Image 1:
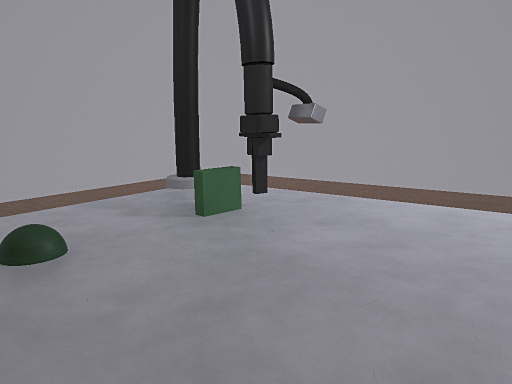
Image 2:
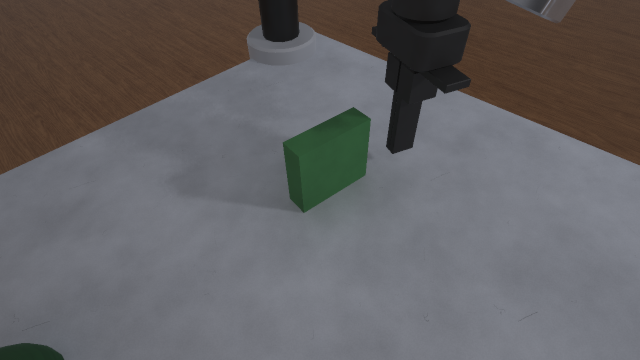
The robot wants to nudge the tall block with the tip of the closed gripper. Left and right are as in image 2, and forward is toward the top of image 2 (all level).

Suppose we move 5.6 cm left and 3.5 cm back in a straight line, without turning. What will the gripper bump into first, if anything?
The tall block
